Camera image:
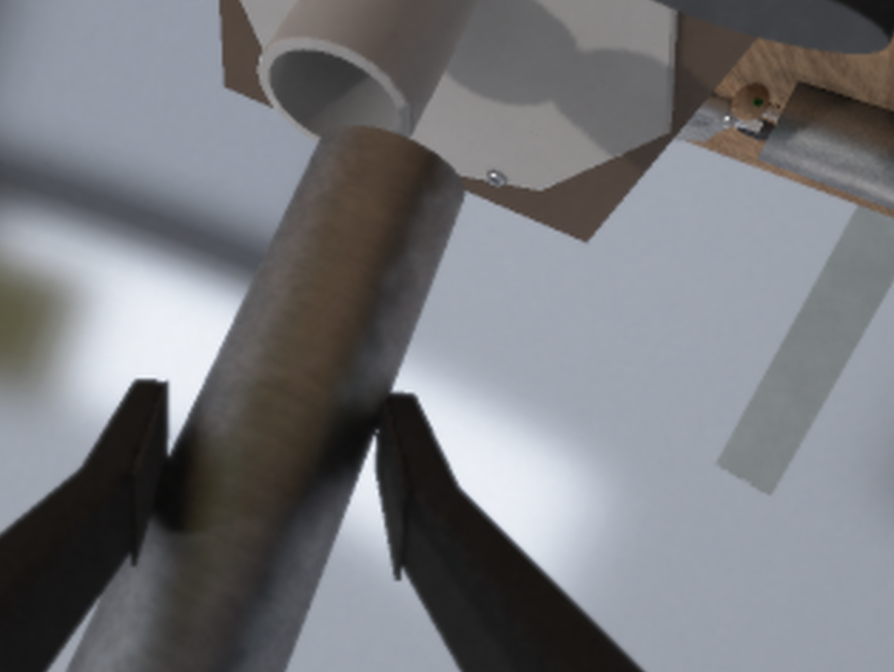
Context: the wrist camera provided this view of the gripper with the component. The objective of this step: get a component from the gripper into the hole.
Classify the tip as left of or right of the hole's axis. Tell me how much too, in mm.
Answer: right, 17 mm

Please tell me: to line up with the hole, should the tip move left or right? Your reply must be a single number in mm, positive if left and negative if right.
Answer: 17

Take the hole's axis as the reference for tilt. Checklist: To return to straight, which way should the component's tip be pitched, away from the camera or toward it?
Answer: The tip should be pitched 4° away from the camera.

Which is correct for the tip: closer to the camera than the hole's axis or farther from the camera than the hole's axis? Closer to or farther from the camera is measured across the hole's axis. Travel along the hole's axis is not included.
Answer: closer

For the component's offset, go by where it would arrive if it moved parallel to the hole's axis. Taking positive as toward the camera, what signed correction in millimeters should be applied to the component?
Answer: -7 mm

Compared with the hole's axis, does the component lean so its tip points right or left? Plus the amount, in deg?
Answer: left, 4°

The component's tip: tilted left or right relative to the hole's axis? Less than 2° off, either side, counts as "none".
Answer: left

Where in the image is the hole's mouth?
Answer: (332, 102)

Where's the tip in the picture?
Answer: (389, 172)

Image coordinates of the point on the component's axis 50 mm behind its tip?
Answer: (286, 413)

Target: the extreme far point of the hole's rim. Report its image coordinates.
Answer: (317, 136)

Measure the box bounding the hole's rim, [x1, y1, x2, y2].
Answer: [269, 49, 400, 149]

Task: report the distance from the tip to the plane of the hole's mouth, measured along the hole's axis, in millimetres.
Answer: 13 mm

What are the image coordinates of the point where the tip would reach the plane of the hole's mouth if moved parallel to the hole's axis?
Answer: (414, 122)

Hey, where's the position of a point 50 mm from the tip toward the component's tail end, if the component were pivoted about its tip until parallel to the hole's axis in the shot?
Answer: (272, 402)

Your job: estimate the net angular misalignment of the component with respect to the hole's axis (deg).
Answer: 5°
